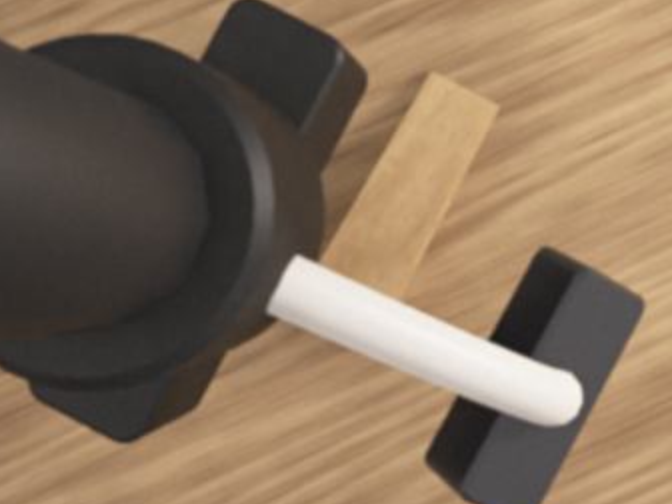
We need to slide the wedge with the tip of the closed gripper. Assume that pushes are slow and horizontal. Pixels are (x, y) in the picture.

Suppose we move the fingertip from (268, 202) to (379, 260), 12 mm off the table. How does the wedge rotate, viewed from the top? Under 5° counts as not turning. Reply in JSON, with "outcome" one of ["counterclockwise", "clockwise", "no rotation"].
{"outcome": "counterclockwise"}
